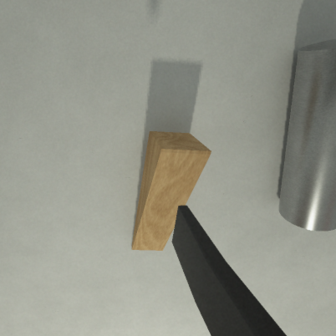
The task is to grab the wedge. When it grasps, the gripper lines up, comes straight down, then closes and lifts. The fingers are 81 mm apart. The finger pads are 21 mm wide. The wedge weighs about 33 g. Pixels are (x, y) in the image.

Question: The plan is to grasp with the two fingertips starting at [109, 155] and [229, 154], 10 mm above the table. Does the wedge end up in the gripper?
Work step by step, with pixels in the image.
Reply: Way in: clear.
The fingers overlap it by 22 mm from their tips.
Width at the pads: 29 mm
Once gripped, the pads press on it head-on.
Weight: about 33 g
Center of mass: [163, 189], 28 mm horizontally from the middle of where it's gripped
The pads can hold that.
Answer: Yes
